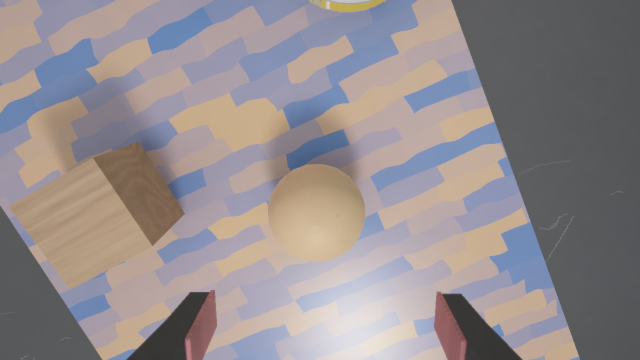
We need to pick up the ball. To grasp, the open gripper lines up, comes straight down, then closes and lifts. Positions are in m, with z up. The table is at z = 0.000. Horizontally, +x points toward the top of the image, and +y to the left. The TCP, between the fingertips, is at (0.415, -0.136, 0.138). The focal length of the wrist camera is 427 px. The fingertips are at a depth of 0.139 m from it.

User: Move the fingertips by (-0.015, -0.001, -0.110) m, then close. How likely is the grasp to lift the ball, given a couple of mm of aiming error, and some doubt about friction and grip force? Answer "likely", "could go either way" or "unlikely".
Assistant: likely
